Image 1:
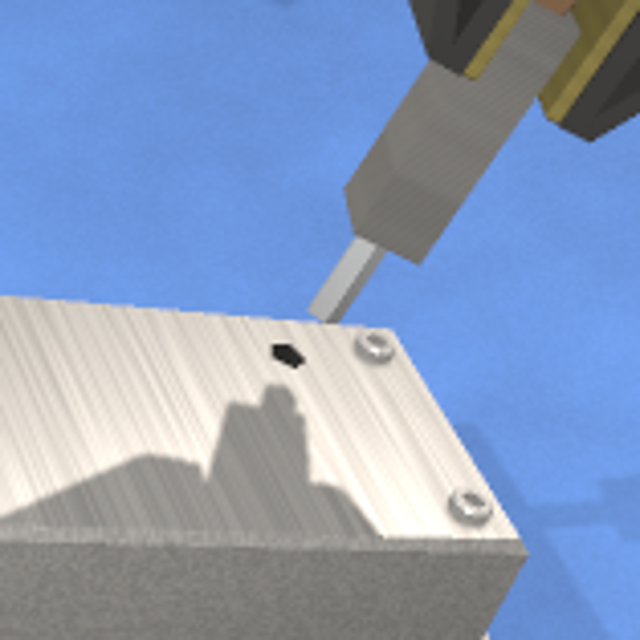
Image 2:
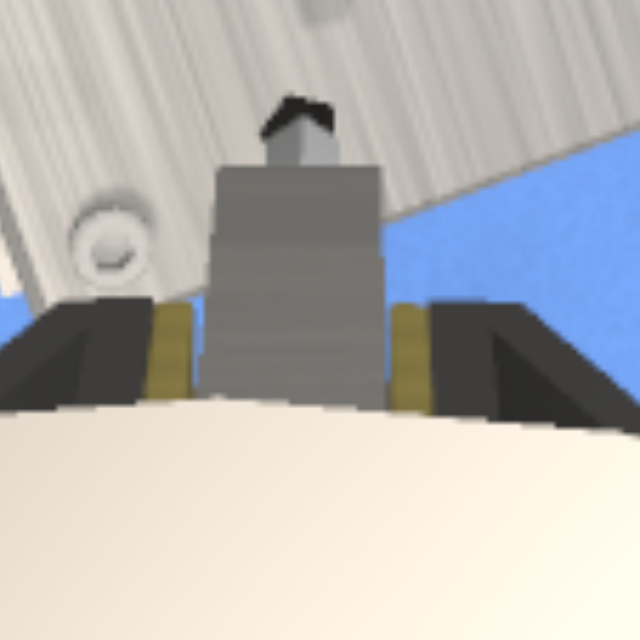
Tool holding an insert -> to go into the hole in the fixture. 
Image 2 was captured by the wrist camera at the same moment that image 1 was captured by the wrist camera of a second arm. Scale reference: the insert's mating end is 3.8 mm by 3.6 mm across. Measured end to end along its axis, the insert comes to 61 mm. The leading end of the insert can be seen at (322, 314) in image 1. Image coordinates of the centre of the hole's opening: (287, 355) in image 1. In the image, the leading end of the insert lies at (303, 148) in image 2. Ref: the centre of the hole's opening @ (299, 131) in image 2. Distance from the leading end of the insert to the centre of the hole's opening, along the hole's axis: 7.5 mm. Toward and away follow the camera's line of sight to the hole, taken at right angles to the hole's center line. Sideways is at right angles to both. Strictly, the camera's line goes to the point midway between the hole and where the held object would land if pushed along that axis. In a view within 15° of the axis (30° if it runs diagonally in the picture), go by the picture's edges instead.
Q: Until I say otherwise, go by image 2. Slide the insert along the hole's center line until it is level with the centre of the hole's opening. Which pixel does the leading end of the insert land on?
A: (281, 95)
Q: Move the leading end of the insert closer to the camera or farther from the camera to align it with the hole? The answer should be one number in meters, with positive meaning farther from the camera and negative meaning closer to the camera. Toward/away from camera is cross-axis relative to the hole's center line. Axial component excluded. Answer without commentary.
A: 0.0024
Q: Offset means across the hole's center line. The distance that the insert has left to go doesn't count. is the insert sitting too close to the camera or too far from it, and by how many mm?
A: too close to the camera, 2.4 mm
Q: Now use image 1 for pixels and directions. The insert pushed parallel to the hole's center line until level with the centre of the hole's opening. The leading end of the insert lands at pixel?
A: (297, 369)
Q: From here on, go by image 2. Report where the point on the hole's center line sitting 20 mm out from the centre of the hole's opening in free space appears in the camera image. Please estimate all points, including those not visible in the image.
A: (364, 288)
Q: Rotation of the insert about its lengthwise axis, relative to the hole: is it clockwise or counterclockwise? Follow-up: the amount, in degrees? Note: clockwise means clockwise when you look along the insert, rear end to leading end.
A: clockwise, 18°
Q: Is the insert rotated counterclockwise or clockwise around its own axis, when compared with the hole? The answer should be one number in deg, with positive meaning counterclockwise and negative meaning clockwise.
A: -18
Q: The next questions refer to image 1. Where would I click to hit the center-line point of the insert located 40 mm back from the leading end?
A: (528, 9)
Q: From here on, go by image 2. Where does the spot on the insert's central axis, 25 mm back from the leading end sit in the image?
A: (295, 395)
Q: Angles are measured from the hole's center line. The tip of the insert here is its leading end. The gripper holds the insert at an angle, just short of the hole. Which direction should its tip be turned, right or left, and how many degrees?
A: Left, 10 degrees
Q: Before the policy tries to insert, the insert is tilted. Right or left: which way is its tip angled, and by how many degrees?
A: Right, 10 degrees
